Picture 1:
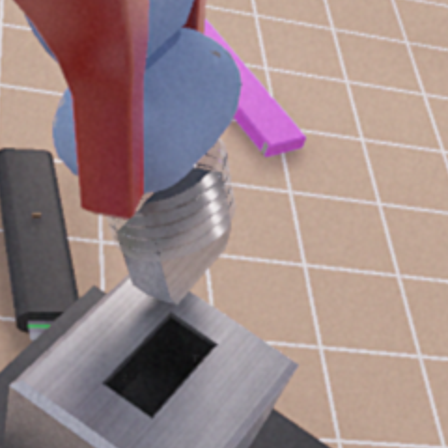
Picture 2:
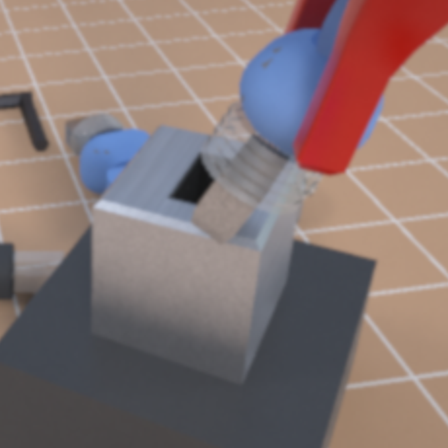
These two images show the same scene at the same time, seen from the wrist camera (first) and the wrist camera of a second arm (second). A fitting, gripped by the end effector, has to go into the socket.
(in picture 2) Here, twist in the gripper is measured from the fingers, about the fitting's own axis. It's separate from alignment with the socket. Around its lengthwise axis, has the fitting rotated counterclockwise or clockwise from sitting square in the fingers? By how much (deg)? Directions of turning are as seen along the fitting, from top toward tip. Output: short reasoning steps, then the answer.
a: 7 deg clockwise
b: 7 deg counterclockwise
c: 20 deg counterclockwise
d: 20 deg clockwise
Across its tip, its midline runs from (202, 207) to (232, 228)
Square in the fingers, that would run from (201, 209) to (233, 224)
So it's rolled about 20° clockwise
Answer: d

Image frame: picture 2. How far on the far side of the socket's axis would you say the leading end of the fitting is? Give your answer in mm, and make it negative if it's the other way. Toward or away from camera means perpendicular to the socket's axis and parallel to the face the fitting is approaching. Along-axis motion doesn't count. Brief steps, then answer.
Picture 2: tip at (217, 217), socket at (207, 179)
Picture 1: tip at (186, 271), socket at (162, 363)
Let g be the gap along the axis, d the offset away from picture 2's camera, and s the offset to the right in picture 2
s ≈ 2.6 mm
In picture 2 it looks -7.0 mm out along the axis: 0.85 g + 0.53 d = -7.0
In picture 1 it looks 16.1 mm out along the axis: 0.63 g - 0.77 d + 0.05 s = 16.1
Solving: g = 3.1 mm, d = -18.2 mm
Answer: -18.2
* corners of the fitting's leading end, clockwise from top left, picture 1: (195, 240), (225, 249), (176, 305), (146, 295)
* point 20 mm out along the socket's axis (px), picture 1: (192, 279)
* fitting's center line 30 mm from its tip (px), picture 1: (146, 108)
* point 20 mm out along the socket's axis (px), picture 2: (215, 93)
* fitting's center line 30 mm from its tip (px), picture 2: (312, 92)
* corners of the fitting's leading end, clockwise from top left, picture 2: (214, 192), (242, 212), (220, 244), (190, 222)
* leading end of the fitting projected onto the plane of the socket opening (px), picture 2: (216, 230)
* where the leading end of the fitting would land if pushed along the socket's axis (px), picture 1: (182, 284)
